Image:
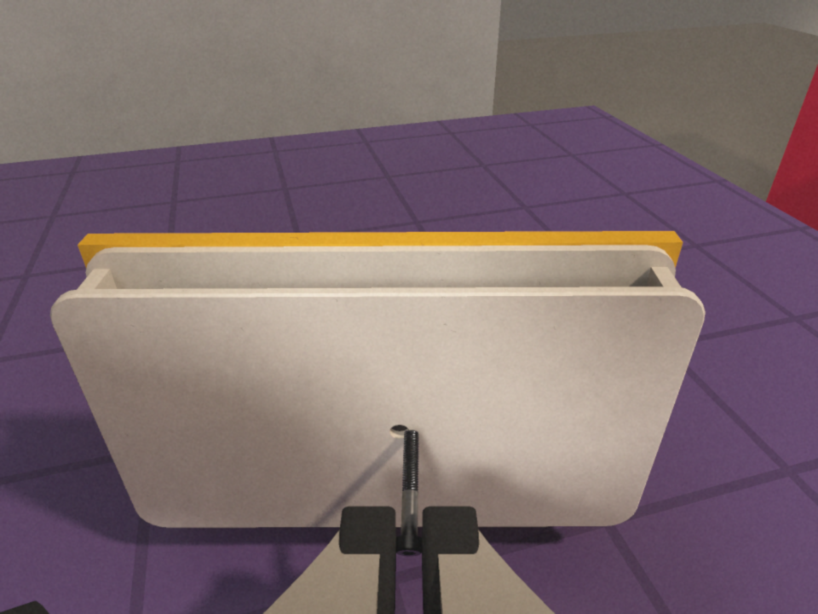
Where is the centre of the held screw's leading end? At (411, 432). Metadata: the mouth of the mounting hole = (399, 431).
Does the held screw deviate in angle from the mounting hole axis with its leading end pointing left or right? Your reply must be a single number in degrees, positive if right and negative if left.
1

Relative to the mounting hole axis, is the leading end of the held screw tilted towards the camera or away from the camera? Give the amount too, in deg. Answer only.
Towards, 18°

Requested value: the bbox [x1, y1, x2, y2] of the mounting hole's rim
[389, 424, 409, 438]

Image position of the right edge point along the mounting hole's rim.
(409, 431)

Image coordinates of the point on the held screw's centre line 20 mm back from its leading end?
(409, 540)

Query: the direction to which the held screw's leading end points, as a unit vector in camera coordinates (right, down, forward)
[0.02, -0.80, 0.59]

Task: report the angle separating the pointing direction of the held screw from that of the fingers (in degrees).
25°

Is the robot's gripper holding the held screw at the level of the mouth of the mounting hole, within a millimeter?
Yes

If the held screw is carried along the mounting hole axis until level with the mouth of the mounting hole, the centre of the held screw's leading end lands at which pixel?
(411, 430)
